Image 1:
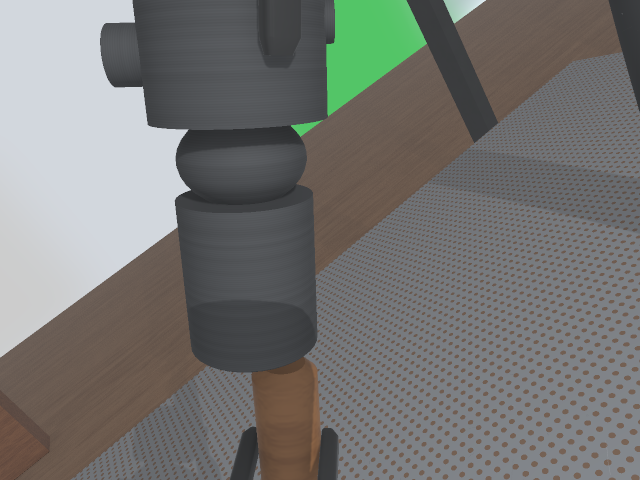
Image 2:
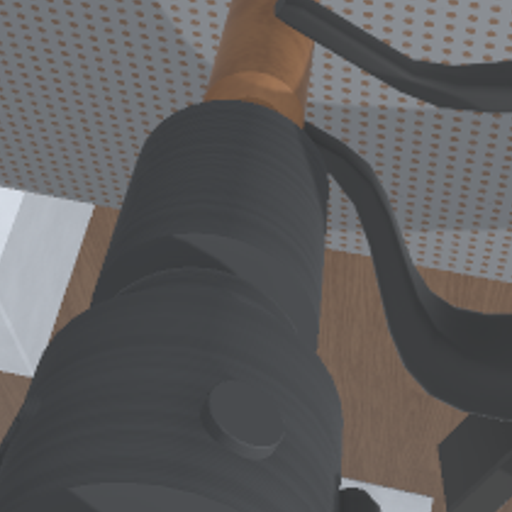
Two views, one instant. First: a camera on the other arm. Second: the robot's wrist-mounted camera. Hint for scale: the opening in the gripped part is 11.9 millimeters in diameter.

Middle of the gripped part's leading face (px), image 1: [255, 339]
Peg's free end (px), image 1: [283, 362]
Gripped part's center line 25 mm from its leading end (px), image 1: [244, 193]
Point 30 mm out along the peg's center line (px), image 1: [270, 191]
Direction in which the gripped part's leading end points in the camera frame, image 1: [0.03, 0.95, 0.31]
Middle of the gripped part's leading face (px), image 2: [231, 184]
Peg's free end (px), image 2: [250, 126]
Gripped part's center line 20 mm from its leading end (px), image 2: [209, 298]
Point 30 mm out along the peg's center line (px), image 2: [214, 298]
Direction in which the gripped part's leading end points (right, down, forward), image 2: [0.10, -0.44, 0.89]
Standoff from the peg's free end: 5.1 mm
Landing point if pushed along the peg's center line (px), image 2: [237, 159]
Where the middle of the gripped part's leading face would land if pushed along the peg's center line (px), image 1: [257, 366]
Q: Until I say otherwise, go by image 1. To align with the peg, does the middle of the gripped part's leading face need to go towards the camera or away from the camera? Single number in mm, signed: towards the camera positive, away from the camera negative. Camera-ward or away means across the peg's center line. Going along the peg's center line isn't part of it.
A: -0.3
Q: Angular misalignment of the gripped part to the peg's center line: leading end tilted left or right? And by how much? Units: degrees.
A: 1° left
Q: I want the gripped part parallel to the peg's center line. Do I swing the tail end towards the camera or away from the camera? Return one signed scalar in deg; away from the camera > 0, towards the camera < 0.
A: 0
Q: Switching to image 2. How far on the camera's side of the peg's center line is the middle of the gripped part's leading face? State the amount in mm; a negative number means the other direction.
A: -4.4
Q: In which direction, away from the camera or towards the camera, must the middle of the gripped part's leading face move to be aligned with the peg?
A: Towards
